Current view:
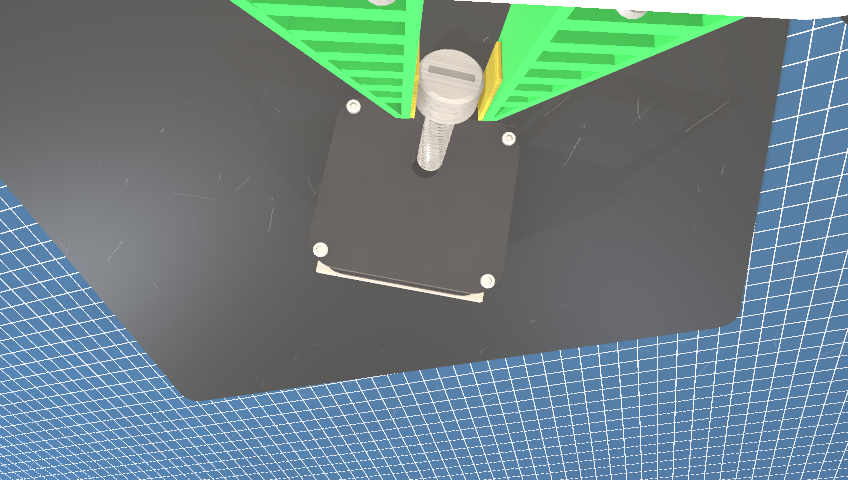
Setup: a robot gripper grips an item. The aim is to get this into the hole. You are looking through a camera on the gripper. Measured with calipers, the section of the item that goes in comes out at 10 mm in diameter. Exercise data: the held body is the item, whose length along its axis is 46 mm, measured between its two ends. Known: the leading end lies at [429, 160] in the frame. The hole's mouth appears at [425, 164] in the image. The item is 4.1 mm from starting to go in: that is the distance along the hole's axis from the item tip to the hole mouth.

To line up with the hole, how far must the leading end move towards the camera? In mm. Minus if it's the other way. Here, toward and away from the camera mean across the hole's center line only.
1

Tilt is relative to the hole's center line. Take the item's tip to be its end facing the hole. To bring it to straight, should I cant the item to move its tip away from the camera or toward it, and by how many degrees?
Tip away from the camera, 9.6°

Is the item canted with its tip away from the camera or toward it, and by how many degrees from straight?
Tip toward the camera, 9.6°

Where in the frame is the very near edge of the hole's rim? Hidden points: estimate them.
[422, 177]

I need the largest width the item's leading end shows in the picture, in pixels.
25

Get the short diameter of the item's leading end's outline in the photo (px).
21

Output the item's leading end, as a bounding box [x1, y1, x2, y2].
[417, 149, 442, 171]

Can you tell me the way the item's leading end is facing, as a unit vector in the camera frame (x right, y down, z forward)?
[-0.12, 0.33, 0.94]

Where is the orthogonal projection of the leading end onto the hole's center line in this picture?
[426, 160]

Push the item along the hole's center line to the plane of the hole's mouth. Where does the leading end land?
[428, 163]

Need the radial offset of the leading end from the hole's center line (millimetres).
1
